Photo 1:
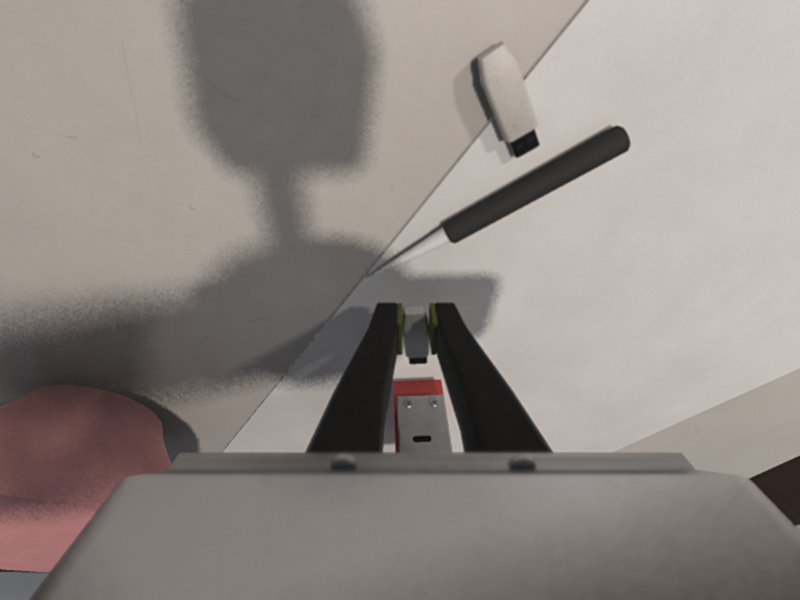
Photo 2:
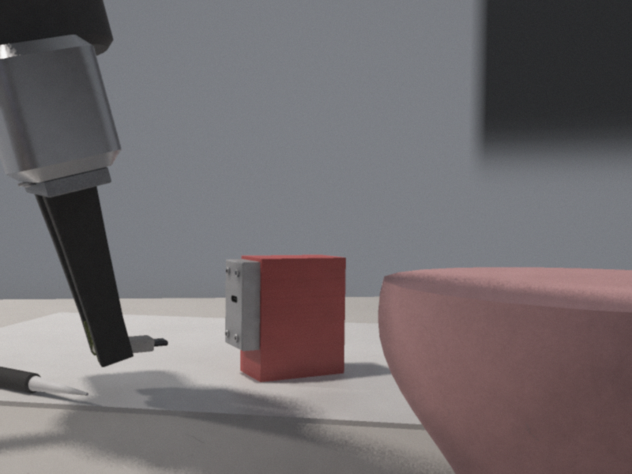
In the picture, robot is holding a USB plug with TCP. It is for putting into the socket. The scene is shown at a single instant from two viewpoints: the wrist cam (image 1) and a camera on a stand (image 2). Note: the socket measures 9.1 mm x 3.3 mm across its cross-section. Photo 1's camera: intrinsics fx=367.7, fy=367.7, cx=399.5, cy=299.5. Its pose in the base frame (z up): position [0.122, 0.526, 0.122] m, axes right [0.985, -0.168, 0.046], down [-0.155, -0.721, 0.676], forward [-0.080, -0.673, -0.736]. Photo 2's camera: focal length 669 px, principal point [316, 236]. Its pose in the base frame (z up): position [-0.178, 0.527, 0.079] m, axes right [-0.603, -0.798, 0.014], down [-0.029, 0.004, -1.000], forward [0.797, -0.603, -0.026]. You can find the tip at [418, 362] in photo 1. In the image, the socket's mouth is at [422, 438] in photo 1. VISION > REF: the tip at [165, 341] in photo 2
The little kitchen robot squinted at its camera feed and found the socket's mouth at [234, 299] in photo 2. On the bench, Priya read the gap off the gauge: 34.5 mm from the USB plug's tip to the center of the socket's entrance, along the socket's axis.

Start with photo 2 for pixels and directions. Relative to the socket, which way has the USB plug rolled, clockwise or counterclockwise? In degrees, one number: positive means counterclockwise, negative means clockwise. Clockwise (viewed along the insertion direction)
-3

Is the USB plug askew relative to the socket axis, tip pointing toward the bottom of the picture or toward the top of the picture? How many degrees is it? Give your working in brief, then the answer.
Tip at [165, 341]
10 mm back along its center line: [144, 343]
If it were straight, that would be at [143, 343]
The difference has a component of 0.3 px toward the bottom of the picture
At about 2.19 px/mm, that's 0.3 / 2.19 = 0.1 mm
Its back end leans asin(0.1 / 10) = 1° that way, so its tip points toward the top of the picture
Final answer: up, 1 degree

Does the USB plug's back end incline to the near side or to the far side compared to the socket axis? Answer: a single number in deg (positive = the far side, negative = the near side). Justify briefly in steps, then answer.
Tip at [165, 341]
10 mm back along its center line: [144, 343]
If it were straight, that would be at [143, 343]
The difference has a component of 0.4 px to the near side
At about 0.5 px/mm, that's 0.4 / 0.5 = 0.8 mm
Its back end leans asin(0.8 / 10) = 5° that way, so its tip points to the far side
Final answer: -5

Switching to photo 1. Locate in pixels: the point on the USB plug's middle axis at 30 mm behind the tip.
[414, 314]

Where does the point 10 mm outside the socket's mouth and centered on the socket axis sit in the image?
[423, 428]

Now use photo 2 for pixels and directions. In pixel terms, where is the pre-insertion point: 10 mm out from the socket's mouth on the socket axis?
[214, 299]

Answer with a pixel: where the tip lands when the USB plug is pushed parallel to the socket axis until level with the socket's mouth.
[234, 336]

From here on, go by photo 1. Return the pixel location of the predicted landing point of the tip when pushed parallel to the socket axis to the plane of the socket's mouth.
[416, 404]
